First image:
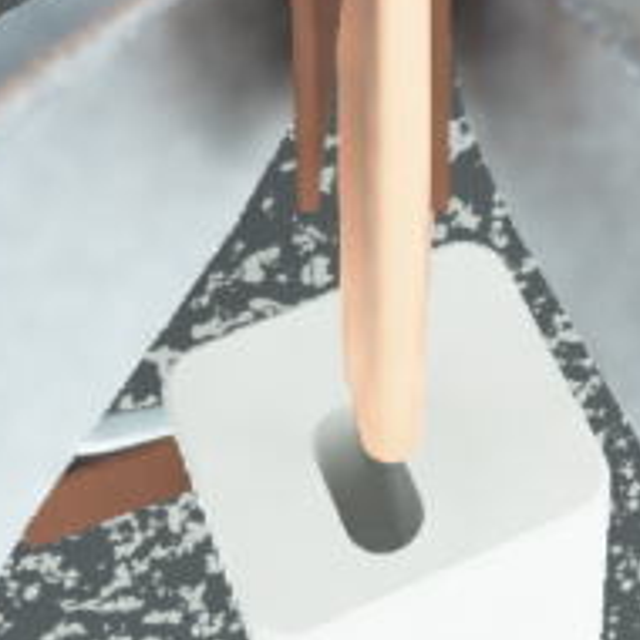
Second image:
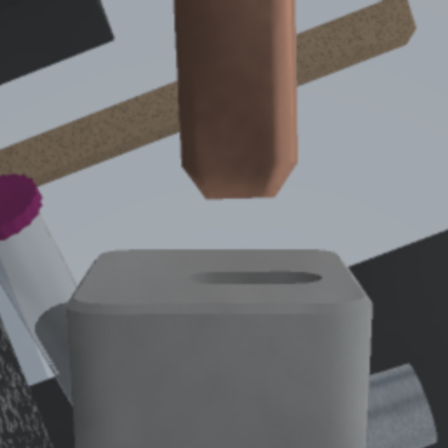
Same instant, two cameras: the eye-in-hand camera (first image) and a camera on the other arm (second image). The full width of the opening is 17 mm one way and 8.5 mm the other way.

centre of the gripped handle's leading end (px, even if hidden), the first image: (380, 415)
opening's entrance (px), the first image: (367, 477)
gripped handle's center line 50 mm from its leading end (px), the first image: (385, 125)
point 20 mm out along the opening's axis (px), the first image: (352, 395)
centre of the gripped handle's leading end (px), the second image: (240, 198)
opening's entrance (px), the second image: (254, 277)
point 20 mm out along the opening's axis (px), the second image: (255, 105)
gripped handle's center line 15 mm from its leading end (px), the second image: (236, 67)
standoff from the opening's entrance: 9 mm
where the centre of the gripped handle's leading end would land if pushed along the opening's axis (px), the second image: (240, 273)
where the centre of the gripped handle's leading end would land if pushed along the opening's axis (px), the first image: (386, 452)

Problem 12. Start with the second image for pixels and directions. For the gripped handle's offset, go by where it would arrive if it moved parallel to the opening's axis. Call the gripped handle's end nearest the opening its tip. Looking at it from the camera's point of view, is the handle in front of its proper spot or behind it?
behind

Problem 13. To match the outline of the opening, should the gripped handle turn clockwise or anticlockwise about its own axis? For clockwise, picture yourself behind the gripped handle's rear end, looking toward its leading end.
anticlockwise

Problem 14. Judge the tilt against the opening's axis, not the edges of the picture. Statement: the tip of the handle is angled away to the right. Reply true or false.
true

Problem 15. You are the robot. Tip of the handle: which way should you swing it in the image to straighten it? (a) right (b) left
b

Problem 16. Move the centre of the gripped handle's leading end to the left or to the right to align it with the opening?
right

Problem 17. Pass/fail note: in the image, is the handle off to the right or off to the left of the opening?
Off to the left

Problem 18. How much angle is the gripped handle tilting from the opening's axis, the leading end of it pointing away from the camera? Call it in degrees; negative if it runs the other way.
-5

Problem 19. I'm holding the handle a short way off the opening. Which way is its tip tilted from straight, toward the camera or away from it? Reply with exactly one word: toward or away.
toward

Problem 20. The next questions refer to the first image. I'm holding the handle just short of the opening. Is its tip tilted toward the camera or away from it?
Toward the camera.

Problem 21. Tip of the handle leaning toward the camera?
Yes
